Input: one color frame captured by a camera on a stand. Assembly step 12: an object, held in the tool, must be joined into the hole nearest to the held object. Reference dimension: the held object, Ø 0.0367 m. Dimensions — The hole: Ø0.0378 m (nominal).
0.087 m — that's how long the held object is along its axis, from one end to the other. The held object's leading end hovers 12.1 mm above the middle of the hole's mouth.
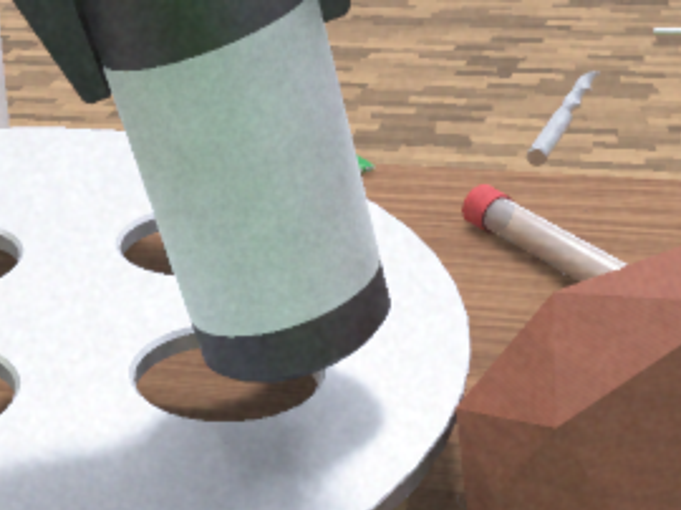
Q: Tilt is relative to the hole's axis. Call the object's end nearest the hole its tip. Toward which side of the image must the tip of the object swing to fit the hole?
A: Left
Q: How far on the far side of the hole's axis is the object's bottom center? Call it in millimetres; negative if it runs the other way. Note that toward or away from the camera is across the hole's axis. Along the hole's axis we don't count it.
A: -8
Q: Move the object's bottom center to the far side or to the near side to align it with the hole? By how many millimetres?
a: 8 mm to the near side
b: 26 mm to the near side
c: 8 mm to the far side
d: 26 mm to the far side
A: c
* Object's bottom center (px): (297, 335)
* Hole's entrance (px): (226, 369)
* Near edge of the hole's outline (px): (223, 418)
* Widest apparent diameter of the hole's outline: 186 px
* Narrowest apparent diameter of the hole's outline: 94 px
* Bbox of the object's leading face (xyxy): [215, 290, 382, 383]
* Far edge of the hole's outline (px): (229, 324)
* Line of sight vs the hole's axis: 60°
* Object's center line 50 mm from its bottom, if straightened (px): (310, 66)
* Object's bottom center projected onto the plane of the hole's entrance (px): (294, 390)
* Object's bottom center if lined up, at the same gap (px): (226, 315)
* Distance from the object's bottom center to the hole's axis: 16 mm
